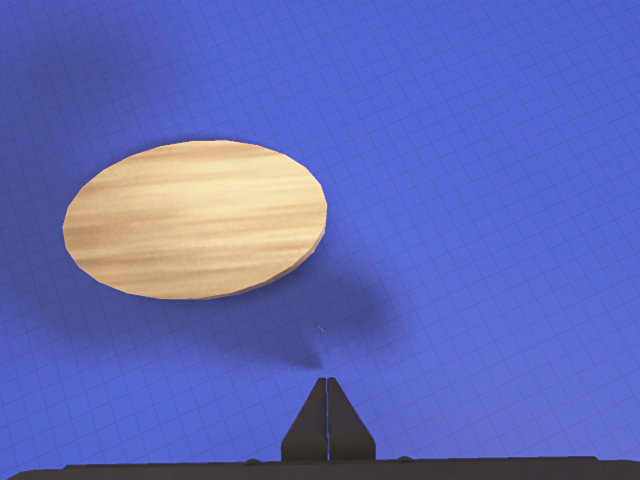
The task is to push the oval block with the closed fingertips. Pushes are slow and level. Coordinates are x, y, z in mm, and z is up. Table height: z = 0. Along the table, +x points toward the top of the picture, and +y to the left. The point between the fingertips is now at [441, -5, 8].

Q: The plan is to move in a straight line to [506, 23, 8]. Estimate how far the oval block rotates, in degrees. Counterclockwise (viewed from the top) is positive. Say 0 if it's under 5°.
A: 16

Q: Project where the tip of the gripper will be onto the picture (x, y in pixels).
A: [261, 223]

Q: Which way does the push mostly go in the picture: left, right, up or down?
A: up

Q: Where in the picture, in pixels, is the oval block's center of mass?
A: [200, 220]

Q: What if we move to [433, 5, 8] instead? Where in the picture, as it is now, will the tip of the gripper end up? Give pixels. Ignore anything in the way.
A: [303, 403]

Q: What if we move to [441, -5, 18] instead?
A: [326, 386]

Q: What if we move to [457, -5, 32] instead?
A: [326, 346]
